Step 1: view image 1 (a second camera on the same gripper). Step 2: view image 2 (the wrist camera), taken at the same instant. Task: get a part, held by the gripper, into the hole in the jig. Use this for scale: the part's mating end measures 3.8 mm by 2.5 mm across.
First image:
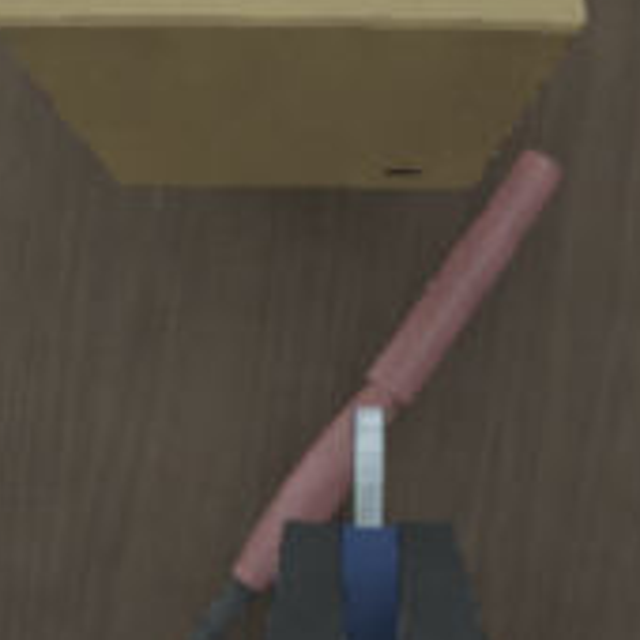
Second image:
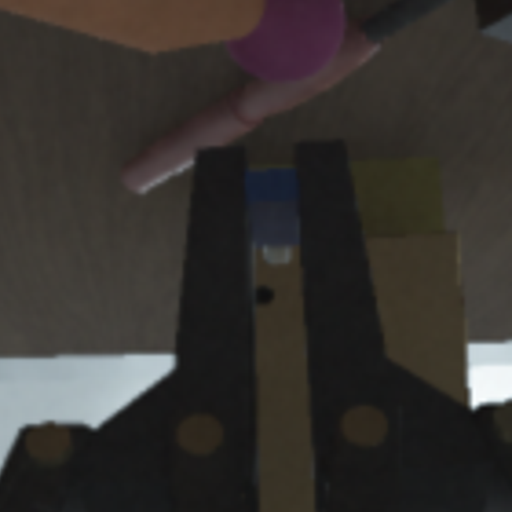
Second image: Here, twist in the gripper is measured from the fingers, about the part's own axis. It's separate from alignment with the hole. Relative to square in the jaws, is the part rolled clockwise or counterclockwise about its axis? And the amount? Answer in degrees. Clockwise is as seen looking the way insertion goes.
Unclear from this view: probably between 18.0° clockwise and 20.0° counterclockwise. I'd look again from closer, or from another side.
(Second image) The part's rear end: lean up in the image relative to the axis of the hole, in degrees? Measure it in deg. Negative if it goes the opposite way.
0.1
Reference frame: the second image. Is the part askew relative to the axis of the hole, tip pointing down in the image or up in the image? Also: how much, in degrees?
Down, 0.1°
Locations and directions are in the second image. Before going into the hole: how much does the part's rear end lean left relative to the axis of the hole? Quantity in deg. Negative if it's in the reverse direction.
0.0
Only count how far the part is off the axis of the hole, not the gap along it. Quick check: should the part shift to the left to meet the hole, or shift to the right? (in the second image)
It should shift to the left.
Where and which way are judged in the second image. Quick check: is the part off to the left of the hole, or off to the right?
It's off to the right.
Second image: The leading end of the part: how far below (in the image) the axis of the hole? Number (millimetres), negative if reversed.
0
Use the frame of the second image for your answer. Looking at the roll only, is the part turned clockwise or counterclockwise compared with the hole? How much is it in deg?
Hard to tell from this view: probably between 21.0° clockwise and 17.0° counterclockwise. A closer look or another angle would help.
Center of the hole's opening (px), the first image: (402, 172)
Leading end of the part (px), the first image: (370, 409)
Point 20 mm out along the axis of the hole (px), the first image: (402, 353)
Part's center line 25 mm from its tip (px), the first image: (368, 637)
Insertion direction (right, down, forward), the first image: [0.01, -0.98, 0.20]
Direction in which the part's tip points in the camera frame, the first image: [0.01, -0.98, 0.19]
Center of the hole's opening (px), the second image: (260, 295)
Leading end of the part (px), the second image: (278, 256)
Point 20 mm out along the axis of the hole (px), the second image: (255, 267)
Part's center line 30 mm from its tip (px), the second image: (272, 194)
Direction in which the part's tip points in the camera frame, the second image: [0.05, 0.21, 0.98]
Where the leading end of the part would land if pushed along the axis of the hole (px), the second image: (281, 294)
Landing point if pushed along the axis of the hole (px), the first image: (371, 172)
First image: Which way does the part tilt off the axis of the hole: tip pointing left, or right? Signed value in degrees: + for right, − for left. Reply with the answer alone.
0.0
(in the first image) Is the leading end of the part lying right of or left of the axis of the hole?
Left
